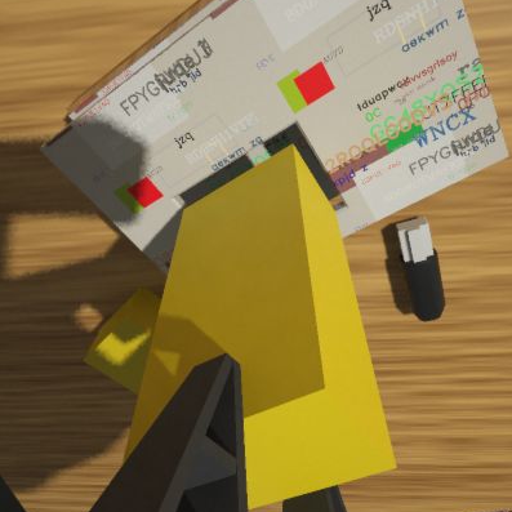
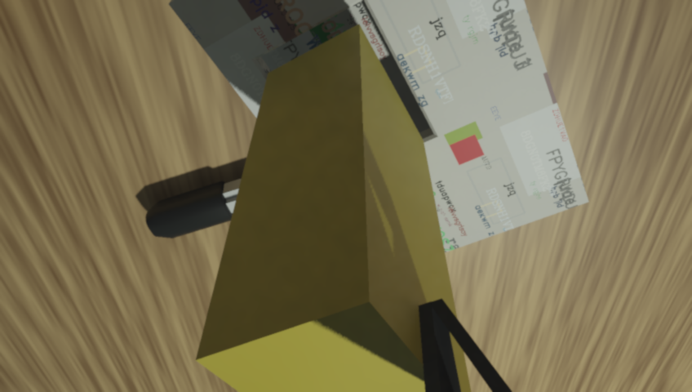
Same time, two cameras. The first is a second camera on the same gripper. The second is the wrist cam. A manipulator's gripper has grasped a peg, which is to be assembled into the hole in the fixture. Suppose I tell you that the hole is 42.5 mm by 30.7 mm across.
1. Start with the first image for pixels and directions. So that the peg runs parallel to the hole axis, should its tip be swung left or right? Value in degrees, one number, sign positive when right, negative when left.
0

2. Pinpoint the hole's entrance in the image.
[260, 203]

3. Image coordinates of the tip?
[260, 211]

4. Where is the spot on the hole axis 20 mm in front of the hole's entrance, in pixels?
[259, 241]

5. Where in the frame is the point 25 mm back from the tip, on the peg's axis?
[260, 263]

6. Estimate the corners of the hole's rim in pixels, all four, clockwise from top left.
[173, 199], [295, 123], [345, 207], [232, 266]

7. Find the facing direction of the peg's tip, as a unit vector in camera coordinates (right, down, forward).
[0.00, -0.66, 0.75]

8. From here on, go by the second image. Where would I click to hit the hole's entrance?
[349, 100]

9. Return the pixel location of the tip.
[349, 108]

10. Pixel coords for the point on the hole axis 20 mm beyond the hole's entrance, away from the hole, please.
[349, 142]

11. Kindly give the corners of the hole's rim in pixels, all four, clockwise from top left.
[255, 60], [363, 0], [434, 135], [339, 177]

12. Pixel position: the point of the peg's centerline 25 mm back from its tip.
[349, 167]

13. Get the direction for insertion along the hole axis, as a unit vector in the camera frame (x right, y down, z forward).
[0.01, -0.66, 0.75]

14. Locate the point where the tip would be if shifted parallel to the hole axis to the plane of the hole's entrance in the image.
[349, 100]

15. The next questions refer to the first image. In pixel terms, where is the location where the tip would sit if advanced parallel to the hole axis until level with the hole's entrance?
[260, 203]
